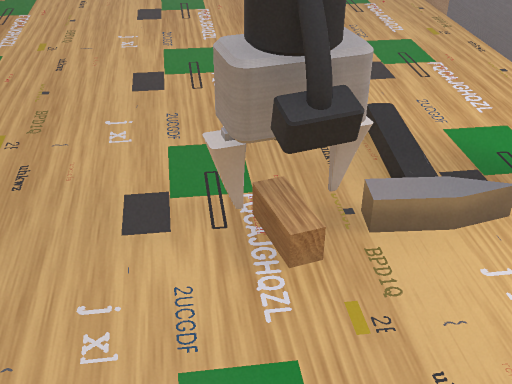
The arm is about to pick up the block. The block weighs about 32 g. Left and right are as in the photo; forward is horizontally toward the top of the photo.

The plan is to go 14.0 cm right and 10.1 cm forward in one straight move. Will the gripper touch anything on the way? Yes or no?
No
